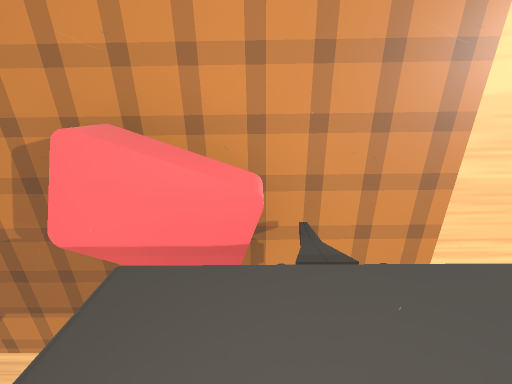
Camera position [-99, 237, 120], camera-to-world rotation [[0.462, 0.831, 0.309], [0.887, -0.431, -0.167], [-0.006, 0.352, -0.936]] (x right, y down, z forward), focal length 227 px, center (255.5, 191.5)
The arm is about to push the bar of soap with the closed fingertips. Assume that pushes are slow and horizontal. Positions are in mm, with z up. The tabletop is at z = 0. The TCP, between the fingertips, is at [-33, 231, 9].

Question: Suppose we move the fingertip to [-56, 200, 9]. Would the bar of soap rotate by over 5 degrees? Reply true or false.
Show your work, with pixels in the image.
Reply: The push goes from [302, 225] to [232, 214].
In the image, it goes mostly left.
The center of mass is at [164, 208]. Projected to the push's height, it's at [167, 204].
The push's line passes through the center of mass.
Pushing left, through the center of mass, slides it with almost no turn.
Answer: false

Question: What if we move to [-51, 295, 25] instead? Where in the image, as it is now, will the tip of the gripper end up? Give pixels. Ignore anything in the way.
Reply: [433, 148]

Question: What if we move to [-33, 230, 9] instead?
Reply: [300, 226]

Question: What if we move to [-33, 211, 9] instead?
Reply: [269, 239]

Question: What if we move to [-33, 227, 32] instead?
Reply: [302, 253]
